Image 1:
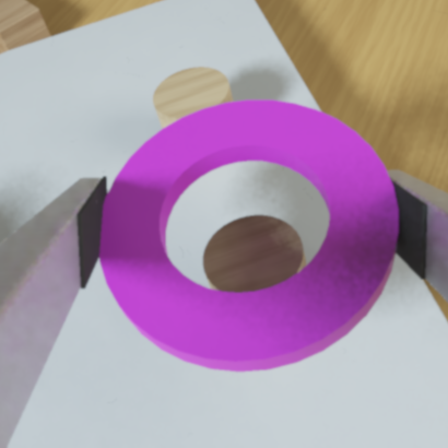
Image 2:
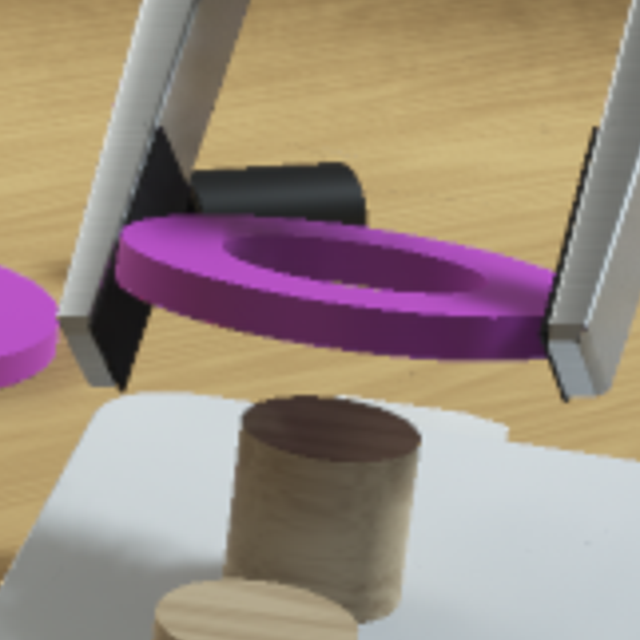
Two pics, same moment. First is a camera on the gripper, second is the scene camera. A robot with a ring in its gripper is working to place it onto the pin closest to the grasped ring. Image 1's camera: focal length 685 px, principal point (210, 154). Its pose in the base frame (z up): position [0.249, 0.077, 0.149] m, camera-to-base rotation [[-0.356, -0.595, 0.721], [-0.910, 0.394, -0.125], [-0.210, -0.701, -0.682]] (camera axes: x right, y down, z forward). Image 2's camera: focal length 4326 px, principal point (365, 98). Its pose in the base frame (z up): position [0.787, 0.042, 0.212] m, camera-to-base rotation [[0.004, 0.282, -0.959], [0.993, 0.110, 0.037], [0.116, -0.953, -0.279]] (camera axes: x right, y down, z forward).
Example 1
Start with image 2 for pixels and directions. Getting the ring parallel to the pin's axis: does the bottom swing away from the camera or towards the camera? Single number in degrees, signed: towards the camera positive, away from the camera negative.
-9
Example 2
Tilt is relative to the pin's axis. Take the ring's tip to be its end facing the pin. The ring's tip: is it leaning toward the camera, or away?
toward
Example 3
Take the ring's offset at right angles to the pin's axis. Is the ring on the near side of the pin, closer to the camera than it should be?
No
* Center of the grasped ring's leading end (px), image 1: (246, 228)
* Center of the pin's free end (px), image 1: (252, 254)
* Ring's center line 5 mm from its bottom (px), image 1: (242, 213)
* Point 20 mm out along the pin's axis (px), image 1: (233, 187)
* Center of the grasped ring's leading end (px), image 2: (349, 307)
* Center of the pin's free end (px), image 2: (331, 428)
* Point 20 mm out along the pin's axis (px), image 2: (351, 261)
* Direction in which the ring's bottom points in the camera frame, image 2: [-0.14, 0.98, 0.13]
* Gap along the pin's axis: 13.1 mm
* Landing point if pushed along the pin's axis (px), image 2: (335, 415)
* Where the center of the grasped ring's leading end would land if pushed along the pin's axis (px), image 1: (258, 270)
